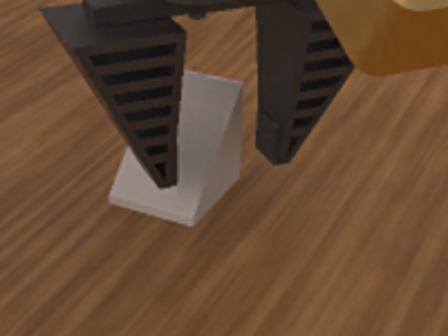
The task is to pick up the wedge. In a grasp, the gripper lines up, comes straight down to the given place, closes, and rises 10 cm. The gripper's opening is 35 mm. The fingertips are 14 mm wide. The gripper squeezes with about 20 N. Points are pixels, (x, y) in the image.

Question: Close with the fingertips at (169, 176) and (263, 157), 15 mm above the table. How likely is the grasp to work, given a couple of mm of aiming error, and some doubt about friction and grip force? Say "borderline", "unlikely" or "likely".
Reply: unlikely
